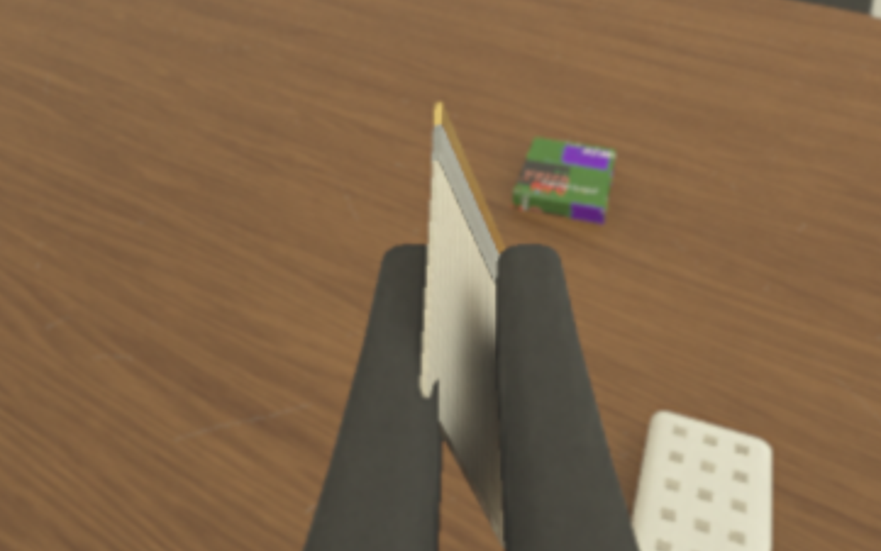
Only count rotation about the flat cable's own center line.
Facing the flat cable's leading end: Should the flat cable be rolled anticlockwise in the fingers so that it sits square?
Yes
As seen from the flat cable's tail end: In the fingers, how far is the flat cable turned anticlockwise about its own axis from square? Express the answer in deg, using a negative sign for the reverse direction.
19
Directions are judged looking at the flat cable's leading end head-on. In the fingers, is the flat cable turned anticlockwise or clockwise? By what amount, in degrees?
19° clockwise
